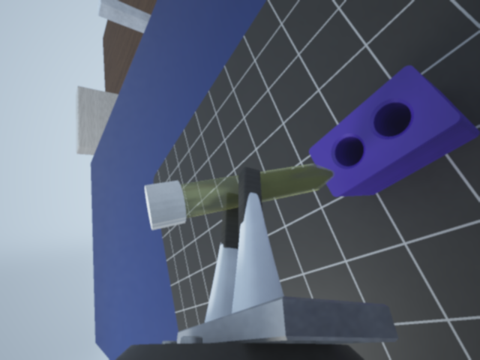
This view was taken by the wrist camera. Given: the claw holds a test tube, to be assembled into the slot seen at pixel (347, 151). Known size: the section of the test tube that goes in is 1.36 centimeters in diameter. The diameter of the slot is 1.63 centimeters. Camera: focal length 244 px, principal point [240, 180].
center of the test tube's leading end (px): [332, 173]
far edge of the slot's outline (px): [333, 150]
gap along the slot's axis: 9.8 mm
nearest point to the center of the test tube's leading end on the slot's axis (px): [337, 149]
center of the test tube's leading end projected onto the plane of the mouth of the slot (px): [341, 174]
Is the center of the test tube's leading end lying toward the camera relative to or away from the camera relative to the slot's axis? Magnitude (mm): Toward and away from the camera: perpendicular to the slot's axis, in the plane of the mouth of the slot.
away, 0.9 mm
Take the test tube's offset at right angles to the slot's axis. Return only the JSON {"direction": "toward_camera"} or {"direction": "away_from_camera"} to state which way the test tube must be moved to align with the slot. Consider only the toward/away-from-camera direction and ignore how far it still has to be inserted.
{"direction": "toward_camera"}
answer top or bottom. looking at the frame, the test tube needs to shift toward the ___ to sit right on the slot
top
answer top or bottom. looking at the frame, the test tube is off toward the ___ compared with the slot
bottom
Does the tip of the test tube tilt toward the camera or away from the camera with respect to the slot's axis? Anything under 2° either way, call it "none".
toward
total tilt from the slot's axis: 17.7°
